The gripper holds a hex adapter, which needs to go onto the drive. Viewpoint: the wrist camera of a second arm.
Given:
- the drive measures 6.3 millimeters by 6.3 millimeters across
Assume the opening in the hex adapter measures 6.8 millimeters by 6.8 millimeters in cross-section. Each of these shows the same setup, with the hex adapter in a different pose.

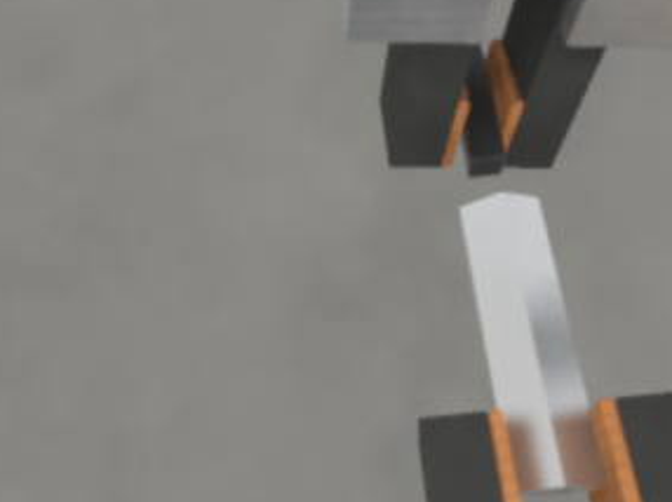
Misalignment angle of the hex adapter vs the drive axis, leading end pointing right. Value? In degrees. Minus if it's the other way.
0
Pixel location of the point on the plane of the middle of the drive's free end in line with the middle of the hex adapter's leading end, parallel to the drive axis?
(487, 168)
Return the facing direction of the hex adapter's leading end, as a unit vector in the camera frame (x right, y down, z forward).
[-0.08, -0.90, 0.43]

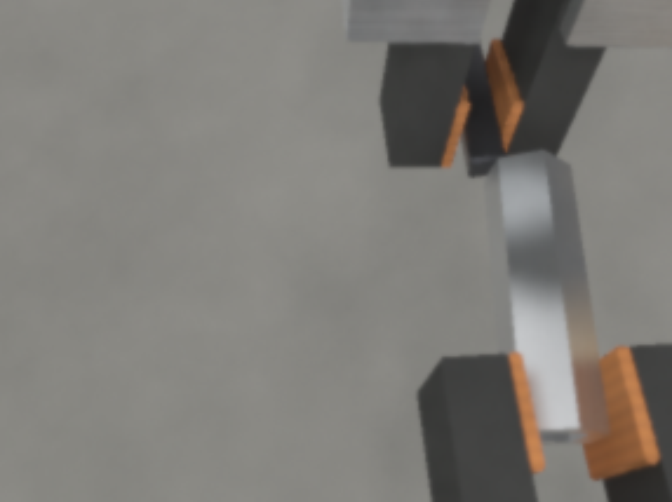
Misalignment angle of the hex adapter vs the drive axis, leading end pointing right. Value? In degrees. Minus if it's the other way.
6
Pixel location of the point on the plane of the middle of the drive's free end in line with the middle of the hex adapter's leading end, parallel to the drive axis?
(524, 164)
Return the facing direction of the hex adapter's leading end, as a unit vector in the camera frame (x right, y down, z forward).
[0.03, -0.90, 0.43]

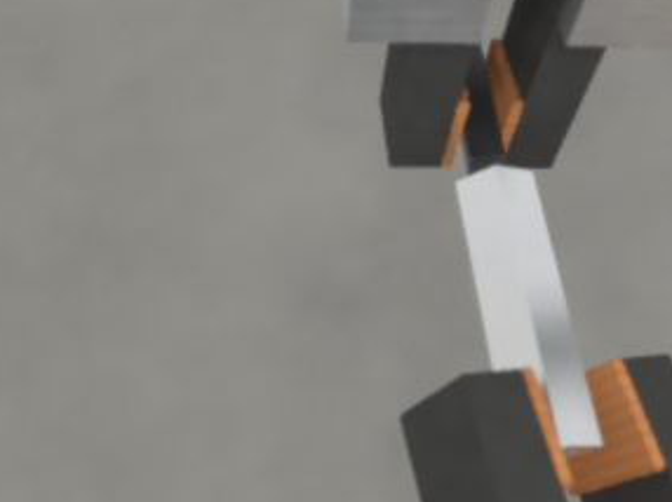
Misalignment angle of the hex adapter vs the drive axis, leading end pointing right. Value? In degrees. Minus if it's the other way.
-1
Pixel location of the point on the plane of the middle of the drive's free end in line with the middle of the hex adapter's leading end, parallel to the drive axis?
(487, 169)
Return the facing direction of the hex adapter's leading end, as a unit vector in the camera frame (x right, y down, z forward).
[-0.09, -0.90, 0.43]

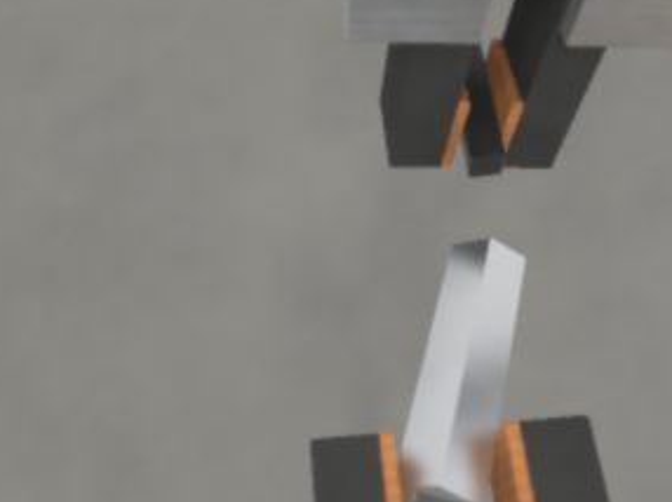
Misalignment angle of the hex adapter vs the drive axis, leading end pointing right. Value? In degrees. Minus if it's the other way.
17
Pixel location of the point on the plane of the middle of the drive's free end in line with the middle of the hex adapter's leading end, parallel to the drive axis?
(473, 199)
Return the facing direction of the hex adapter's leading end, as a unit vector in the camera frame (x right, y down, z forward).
[0.30, -0.75, 0.59]
